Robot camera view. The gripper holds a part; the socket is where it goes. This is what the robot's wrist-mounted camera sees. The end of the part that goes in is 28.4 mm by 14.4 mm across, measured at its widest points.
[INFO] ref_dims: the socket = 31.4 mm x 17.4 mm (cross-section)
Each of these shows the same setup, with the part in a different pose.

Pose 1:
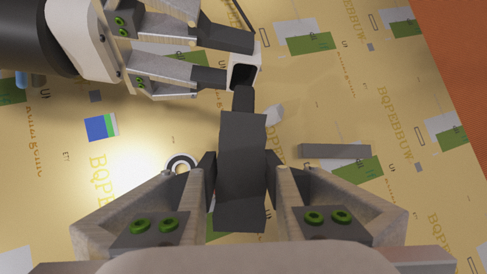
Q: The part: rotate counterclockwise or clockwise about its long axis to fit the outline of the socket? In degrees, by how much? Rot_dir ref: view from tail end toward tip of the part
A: clockwise, 3.8°
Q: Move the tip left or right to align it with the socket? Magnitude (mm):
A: left, 0.1 mm
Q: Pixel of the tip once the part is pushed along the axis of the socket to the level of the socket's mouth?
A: [242, 74]
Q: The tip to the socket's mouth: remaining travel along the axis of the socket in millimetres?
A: 19.2 mm

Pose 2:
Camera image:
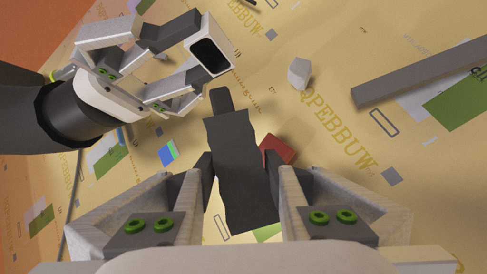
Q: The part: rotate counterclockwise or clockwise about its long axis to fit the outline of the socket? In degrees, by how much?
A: counterclockwise, 28.9°
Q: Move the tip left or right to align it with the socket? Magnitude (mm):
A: left, 5.6 mm
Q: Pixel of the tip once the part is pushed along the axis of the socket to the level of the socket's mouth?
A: [218, 69]
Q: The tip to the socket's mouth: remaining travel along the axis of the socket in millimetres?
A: 27.5 mm

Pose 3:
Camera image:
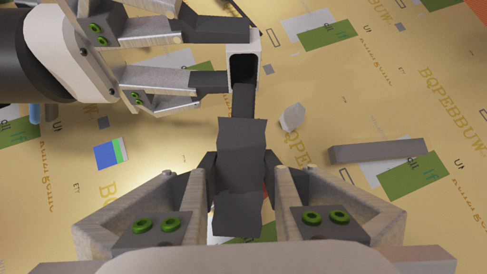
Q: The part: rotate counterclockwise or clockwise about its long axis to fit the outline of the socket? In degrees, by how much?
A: counterclockwise, 0.9°
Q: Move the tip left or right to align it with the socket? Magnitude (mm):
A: right, 0.3 mm
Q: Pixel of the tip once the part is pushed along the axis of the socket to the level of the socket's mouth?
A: [243, 79]
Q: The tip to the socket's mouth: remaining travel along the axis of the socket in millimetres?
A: 8.9 mm

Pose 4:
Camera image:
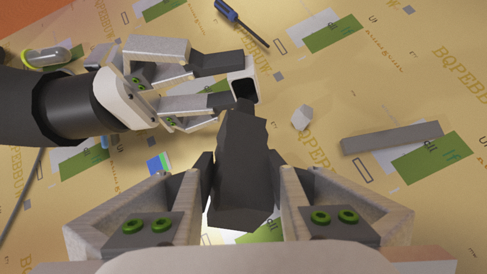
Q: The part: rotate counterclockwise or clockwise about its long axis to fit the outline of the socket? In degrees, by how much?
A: counterclockwise, 32.4°
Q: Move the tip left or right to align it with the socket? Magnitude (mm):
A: right, 4.6 mm
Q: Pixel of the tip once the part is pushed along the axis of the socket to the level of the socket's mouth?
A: [240, 97]
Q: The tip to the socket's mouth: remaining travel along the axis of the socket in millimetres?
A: 14.8 mm

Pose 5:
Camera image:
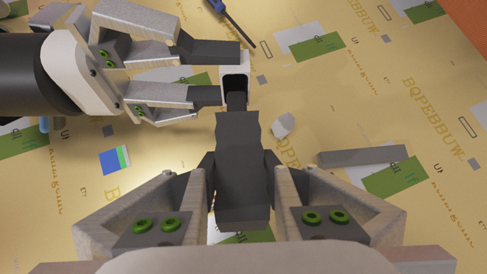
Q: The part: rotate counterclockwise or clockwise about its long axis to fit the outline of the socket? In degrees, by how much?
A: 0.0°
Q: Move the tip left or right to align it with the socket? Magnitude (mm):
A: left, 0.2 mm
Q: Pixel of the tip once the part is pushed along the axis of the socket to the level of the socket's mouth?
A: [236, 100]
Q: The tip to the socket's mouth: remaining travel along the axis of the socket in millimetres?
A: 2.5 mm

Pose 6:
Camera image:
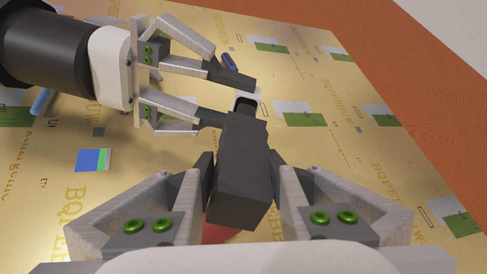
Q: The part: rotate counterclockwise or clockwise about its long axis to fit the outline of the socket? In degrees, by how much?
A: counterclockwise, 2.5°
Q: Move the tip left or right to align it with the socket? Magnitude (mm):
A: right, 0.2 mm
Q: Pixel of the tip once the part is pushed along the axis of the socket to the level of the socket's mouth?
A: [242, 114]
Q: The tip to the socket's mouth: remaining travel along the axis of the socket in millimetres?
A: 3.0 mm
